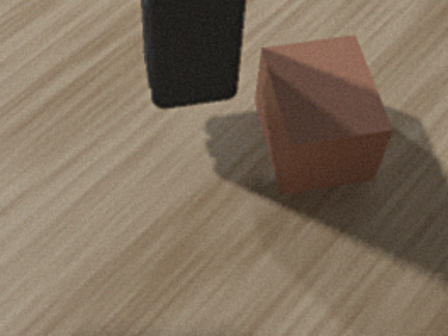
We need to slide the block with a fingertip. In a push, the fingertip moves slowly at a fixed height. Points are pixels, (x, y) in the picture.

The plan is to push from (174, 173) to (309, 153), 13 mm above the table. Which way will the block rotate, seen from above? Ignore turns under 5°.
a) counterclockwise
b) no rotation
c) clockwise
a
